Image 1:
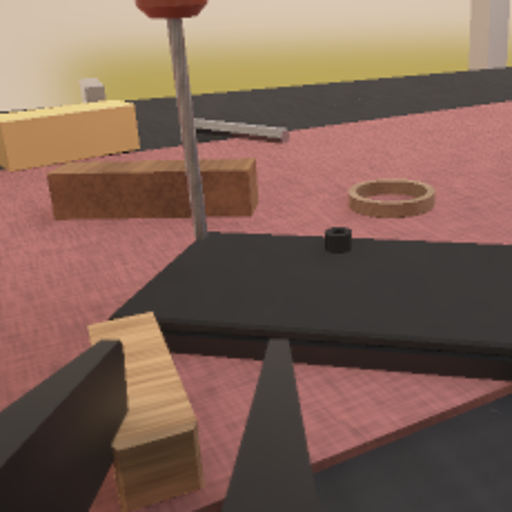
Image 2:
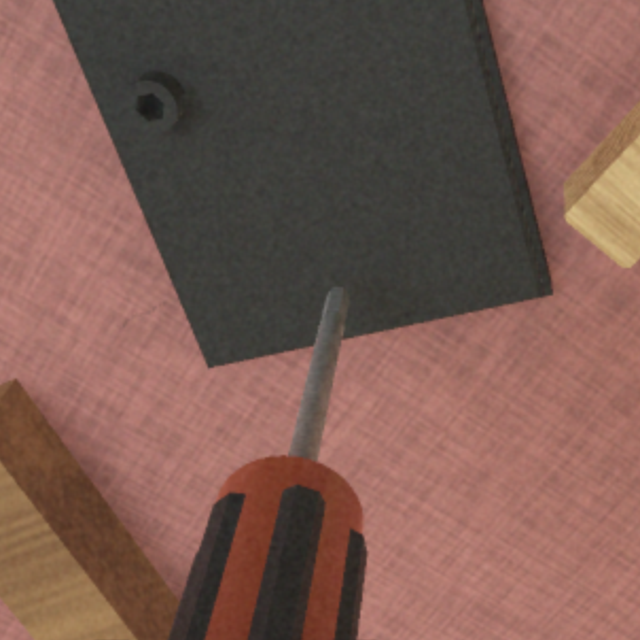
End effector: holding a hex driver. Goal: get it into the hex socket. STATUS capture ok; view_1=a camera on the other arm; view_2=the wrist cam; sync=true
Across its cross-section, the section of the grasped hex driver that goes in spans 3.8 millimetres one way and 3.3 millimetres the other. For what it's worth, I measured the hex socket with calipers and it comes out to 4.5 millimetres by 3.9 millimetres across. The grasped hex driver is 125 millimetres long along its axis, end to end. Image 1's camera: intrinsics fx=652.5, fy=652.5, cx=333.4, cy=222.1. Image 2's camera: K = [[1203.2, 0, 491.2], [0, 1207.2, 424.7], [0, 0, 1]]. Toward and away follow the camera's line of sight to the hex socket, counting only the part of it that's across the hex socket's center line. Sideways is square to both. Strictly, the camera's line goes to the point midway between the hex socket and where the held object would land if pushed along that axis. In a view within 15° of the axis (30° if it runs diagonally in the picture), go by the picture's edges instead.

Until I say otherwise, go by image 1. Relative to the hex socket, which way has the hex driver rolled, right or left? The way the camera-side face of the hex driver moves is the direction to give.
Left

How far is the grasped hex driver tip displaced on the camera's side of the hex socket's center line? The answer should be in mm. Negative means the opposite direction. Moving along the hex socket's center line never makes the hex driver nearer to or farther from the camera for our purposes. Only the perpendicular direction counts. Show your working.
Image 1: leading end at [201, 237], hex socket at [338, 231]
Image 2: leading end at [338, 296], hex socket at [150, 107]
Let g be the gap along the axis, d the offset away from image 1's camera, and s the offset to the right in image 1
s ≈ -39.9 mm
In image 1 it looks -0.6 mm out along the axis: 0.94 g + 0.34 d + 0.04 s = -0.6
In image 2 it looks 1.8 mm out along the axis: 0.41 g + 0.9 d - 0.18 s = 1.8
Solving: g = 3.9 mm, d = -7.7 mm
Final answer: 7.7

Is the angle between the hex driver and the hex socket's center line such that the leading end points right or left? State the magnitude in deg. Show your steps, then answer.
Leading end at [201, 237]
50 mm back along its center line: [179, 58]
If it were straight, that would be at [182, 56]
The difference has a component of 2.5 px left
At about 3.95 px/mm, that's 2.5 / 3.95 = 0.6 mm
Its tail end leans asin(0.6 / 50) = 1° that way, so its leading end points right
Final answer: 1° right

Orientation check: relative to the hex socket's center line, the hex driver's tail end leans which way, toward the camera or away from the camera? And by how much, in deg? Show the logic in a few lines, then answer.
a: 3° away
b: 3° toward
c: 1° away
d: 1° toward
If it were straight, the hex driver would be seen about 70° from end-on
It's seen about 67° from end-on
Its tail end leans 70 - 67 = 3° toward the camera, so its leading end points away from the camera
Final answer: b
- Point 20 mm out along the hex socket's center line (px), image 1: [336, 167]
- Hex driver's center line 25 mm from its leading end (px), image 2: [322, 367]
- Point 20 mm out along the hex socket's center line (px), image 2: [111, 150]
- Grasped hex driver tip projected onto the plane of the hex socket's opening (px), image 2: [341, 286]
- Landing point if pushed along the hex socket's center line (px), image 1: [202, 249]
